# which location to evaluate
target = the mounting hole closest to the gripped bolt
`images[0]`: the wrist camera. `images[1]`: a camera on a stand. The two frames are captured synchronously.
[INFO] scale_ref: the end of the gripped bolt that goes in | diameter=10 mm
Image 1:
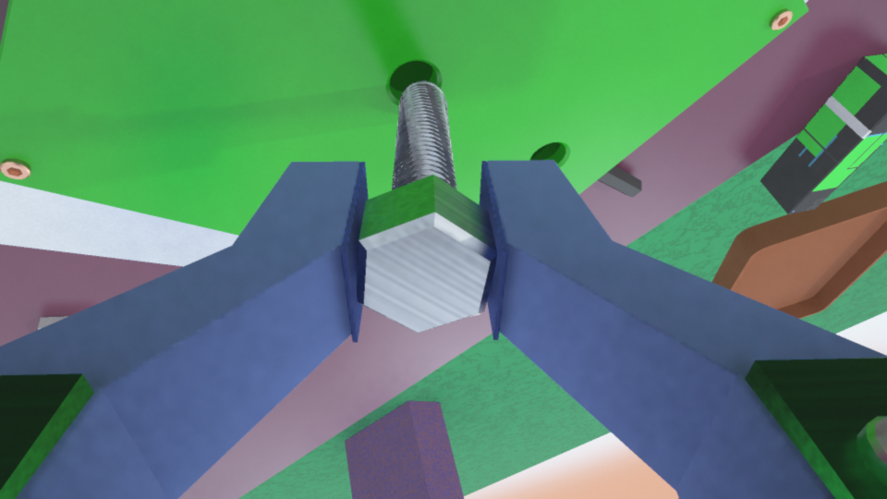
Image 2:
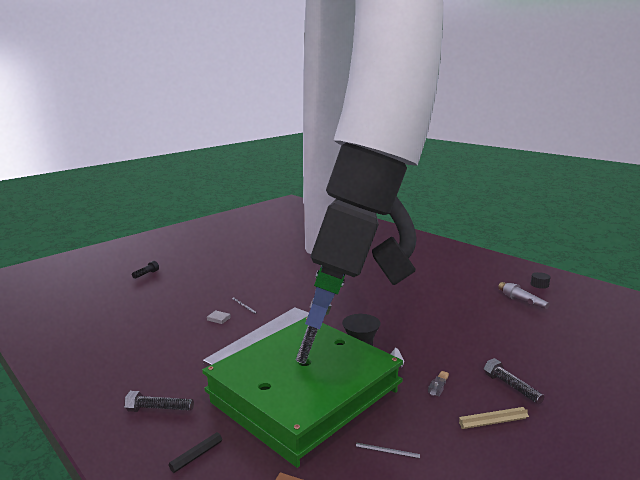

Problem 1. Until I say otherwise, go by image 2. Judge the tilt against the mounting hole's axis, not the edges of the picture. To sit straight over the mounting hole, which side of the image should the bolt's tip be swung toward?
Right
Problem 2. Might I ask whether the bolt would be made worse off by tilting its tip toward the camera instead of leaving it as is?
Yes
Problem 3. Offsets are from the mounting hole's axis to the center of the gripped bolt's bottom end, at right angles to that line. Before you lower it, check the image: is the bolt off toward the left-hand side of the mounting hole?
Yes
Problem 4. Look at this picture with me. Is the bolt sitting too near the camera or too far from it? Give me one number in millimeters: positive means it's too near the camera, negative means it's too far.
+0.9 mm
